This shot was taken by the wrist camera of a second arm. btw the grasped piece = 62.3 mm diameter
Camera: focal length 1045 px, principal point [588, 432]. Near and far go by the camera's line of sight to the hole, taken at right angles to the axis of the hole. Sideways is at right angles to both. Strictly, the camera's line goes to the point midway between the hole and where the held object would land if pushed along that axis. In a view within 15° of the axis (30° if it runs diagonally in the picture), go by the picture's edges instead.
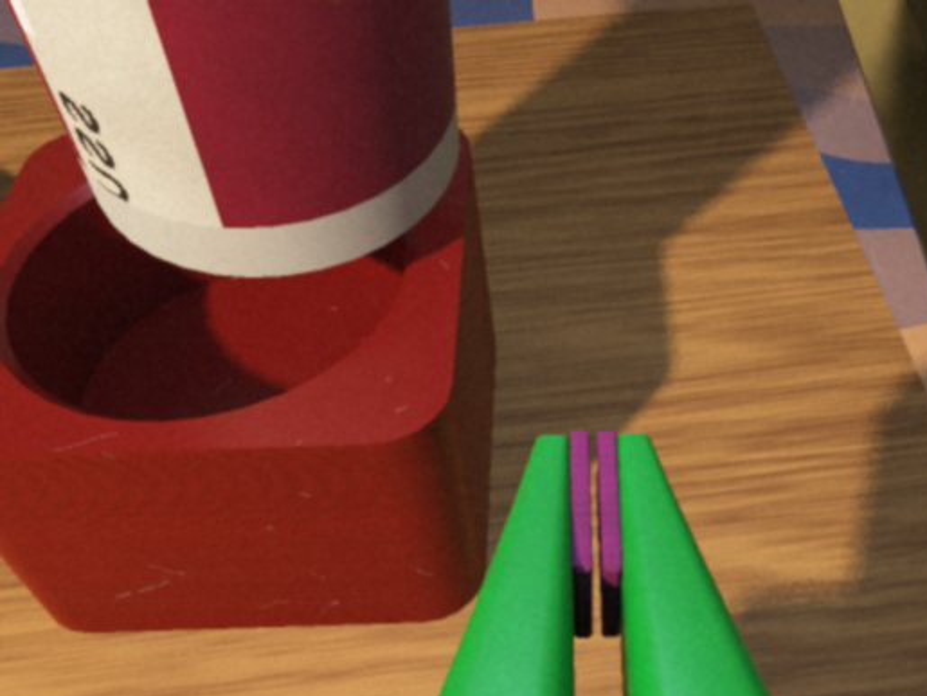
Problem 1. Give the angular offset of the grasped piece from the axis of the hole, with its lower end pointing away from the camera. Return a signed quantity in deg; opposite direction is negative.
6.1
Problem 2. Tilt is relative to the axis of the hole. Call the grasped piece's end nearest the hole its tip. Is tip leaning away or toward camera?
away
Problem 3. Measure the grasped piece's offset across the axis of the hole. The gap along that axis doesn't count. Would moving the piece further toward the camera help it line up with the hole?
Yes
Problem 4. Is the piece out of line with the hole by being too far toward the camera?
No
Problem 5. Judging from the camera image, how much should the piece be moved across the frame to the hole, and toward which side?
18 mm toward the left
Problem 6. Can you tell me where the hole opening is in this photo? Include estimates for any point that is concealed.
[207, 261]
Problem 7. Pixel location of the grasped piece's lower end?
[281, 152]
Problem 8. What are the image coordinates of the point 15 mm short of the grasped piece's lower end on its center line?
[263, 81]
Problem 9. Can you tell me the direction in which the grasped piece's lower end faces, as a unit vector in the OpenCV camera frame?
[-0.05, 0.56, 0.83]
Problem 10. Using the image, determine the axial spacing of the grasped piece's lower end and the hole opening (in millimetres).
12
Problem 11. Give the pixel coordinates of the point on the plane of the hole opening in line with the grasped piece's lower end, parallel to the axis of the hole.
[298, 207]
